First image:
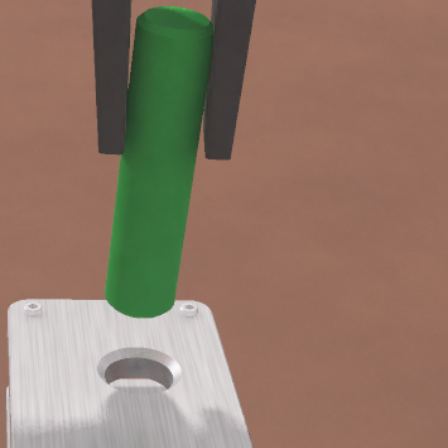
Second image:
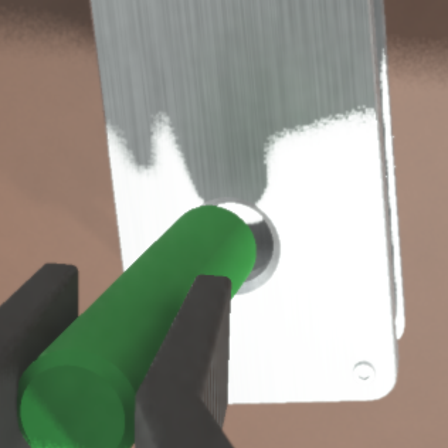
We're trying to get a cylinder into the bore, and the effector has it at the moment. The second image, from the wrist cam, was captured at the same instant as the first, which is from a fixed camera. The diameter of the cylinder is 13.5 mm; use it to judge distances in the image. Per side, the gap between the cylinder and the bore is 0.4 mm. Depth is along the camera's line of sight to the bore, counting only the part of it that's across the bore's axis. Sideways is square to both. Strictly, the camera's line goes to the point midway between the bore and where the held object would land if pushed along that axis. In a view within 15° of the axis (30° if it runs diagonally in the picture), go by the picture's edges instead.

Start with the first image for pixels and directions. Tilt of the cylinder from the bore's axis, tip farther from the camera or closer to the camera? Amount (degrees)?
Farther, 2°

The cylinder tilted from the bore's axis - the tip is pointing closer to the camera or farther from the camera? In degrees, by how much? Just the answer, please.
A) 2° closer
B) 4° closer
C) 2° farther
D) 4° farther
C

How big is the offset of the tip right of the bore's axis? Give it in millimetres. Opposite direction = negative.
-1.2

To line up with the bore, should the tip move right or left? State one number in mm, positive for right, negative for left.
1.2

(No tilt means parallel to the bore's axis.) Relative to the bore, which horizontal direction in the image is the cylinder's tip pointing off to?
Left

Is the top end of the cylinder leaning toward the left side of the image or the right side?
Right side

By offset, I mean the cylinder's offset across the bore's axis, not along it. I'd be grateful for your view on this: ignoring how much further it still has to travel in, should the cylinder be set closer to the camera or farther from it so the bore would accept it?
farther

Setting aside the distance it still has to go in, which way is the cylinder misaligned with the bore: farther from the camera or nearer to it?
Nearer
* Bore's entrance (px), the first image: (139, 370)
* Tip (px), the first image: (138, 302)
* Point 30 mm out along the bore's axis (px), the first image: (150, 240)
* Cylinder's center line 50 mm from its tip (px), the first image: (172, 55)
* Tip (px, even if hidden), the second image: (213, 246)
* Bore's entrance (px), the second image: (230, 247)
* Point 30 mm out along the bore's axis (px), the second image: (188, 317)
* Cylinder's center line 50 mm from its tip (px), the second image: (95, 388)
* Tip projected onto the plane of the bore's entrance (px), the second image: (239, 205)
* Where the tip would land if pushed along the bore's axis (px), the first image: (131, 390)
